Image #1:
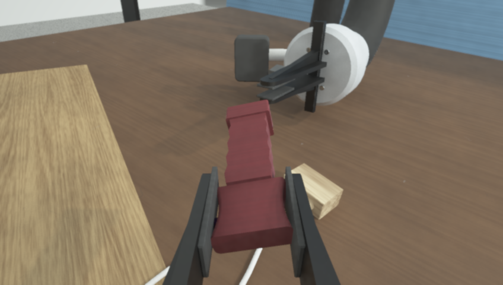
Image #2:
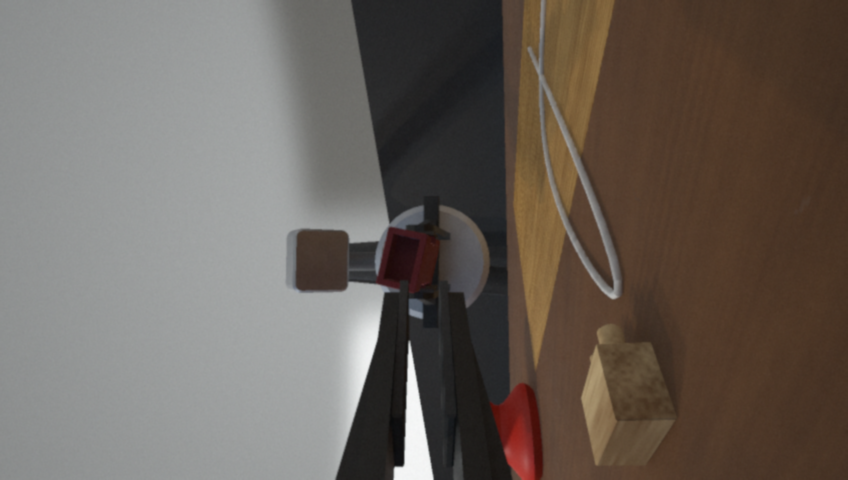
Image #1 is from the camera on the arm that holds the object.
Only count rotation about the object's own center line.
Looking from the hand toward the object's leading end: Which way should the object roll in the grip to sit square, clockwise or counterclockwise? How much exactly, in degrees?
12 degrees clockwise
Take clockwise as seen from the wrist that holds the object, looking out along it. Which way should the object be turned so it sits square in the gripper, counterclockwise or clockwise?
clockwise
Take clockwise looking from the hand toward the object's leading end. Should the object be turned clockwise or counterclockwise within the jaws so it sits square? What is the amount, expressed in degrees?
12 degrees clockwise
